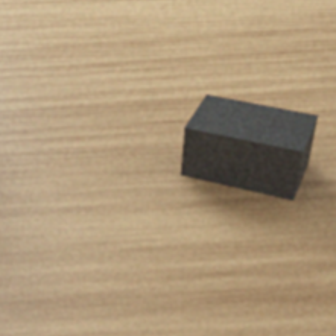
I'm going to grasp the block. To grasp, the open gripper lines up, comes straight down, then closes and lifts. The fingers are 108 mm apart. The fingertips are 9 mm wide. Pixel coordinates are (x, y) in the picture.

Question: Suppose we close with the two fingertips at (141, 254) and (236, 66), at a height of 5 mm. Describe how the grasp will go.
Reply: It's held firmly, and lifts cleanly.
